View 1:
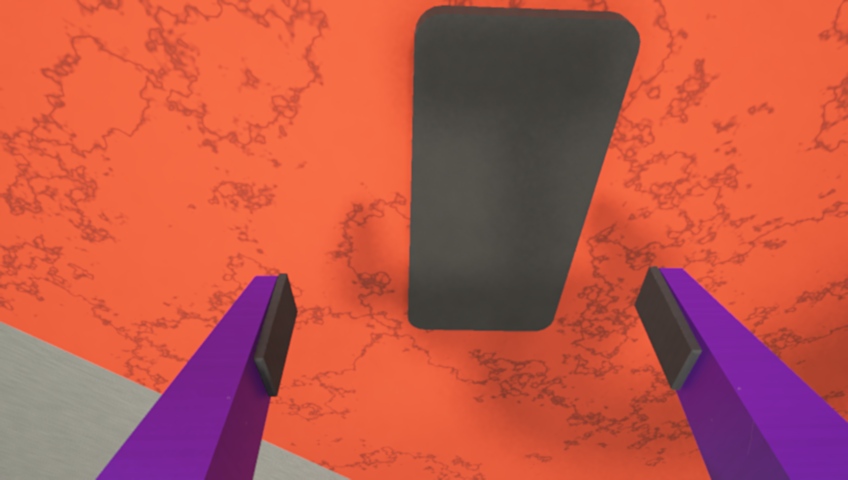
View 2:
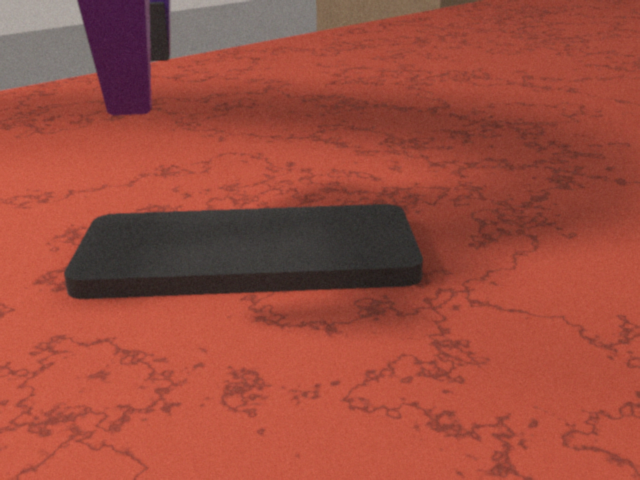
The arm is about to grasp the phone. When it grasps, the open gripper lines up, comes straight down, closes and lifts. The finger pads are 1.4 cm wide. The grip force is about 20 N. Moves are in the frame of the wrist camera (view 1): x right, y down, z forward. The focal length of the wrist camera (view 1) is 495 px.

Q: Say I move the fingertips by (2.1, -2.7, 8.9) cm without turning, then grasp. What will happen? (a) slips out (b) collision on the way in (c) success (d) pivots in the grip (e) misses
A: c

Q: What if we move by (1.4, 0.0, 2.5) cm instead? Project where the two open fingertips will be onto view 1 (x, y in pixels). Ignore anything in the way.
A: (361, 283) and (652, 278)

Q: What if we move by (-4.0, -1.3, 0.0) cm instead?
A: (137, 239) and (484, 232)
